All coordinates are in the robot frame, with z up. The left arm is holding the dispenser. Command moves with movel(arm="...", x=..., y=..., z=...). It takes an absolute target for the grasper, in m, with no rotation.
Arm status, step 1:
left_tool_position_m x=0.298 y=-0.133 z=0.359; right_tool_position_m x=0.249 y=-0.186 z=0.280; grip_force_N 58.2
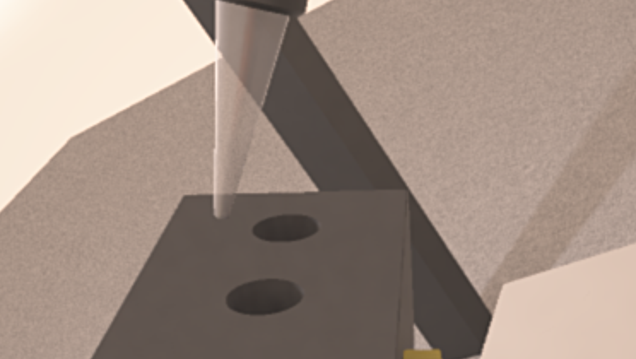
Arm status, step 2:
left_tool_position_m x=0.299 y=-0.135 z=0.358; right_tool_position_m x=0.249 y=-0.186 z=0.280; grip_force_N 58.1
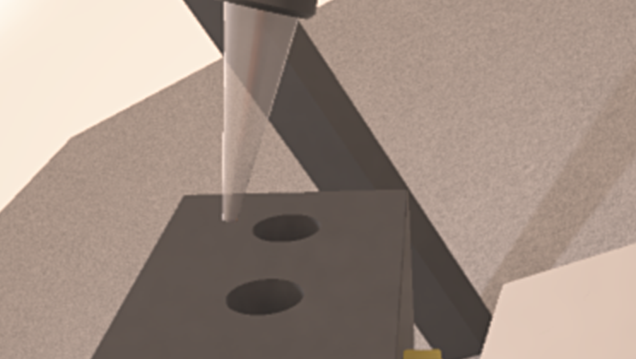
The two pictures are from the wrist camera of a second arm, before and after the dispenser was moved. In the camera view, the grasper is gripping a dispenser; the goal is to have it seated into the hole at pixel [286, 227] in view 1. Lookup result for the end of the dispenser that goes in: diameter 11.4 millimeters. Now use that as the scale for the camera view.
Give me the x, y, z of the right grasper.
x=0.249 y=-0.186 z=0.280
